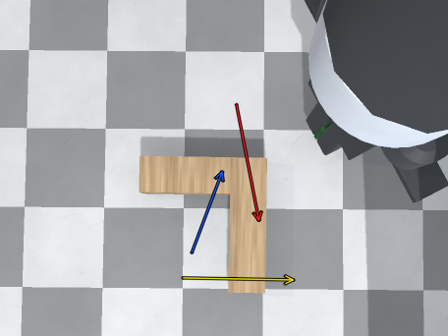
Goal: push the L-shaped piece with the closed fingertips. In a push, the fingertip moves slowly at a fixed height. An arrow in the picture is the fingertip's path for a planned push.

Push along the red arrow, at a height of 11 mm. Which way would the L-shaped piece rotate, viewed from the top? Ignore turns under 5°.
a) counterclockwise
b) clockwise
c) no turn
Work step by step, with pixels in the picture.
The push goes from (236, 104) to (258, 220).
In the picture, it goes mostly down.
The center of mass is at (222, 205).
The push's line passes right of the center of mass.
Pushing down, right of the center of mass, turns it clockwise.
Answer: b
